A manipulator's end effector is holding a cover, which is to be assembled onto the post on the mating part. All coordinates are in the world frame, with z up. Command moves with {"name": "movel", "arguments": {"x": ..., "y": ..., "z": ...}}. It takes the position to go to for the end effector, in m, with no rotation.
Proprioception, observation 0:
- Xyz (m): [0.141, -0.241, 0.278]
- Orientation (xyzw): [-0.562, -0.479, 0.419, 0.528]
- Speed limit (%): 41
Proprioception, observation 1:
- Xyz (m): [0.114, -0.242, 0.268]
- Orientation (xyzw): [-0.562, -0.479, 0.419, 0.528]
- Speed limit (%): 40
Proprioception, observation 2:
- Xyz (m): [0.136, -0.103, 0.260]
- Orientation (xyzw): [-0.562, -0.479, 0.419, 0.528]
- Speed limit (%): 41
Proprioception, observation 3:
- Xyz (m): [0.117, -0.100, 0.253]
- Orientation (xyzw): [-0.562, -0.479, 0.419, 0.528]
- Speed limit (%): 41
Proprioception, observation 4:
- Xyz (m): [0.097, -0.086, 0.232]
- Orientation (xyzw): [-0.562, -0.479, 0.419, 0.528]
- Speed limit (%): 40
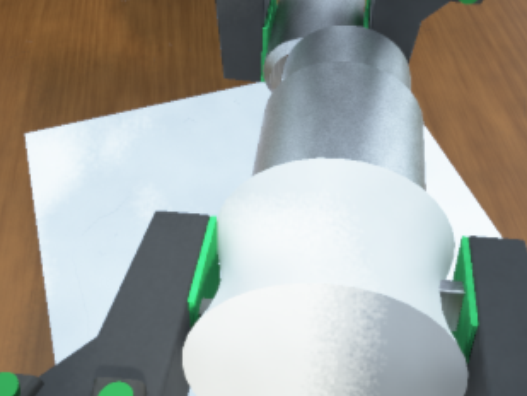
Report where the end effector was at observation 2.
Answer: [0.136, -0.103, 0.260]
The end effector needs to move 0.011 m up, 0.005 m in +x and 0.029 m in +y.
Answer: {"name": "movel", "arguments": {"x": 0.102, "y": -0.057, "z": 0.243}}
